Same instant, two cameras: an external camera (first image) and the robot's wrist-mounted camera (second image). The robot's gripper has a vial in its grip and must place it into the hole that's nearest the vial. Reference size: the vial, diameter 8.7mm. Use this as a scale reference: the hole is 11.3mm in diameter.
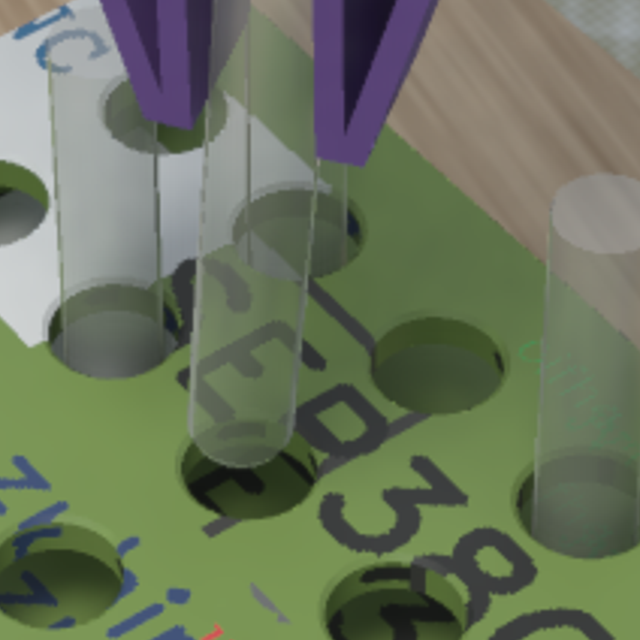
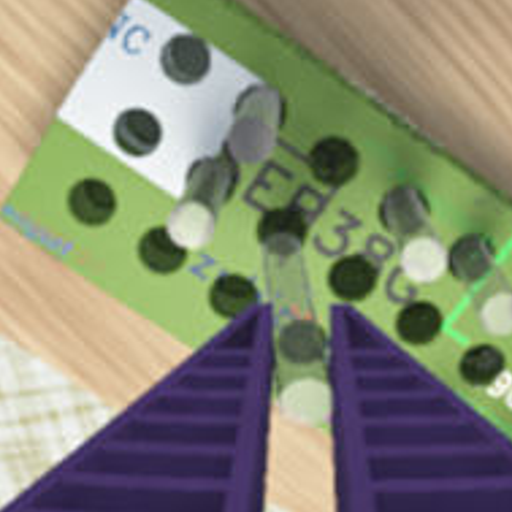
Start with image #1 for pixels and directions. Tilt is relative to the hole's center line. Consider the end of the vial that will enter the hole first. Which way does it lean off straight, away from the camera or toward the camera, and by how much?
Away from the camera, 6.3°
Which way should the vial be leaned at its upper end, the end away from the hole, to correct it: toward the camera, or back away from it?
Back away from it
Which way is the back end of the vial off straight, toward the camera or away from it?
Toward the camera, by 6.3°.
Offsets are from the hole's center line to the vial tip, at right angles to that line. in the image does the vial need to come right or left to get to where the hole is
right
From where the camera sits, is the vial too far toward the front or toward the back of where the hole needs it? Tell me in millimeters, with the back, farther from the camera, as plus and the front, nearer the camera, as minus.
-1.9 mm
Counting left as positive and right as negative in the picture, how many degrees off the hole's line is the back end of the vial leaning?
-3.2°
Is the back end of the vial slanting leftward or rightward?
It slants rightward.
